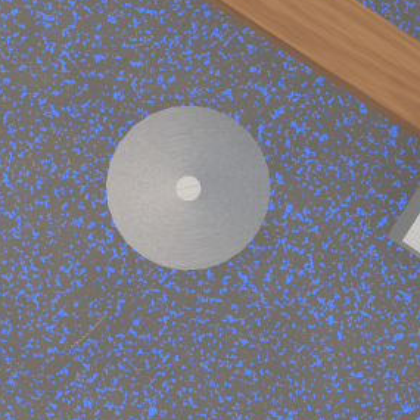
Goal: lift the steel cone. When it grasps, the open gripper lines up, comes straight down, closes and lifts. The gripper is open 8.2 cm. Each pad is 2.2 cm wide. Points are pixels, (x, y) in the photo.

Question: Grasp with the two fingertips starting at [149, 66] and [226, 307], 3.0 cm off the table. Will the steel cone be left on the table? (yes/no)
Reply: yes
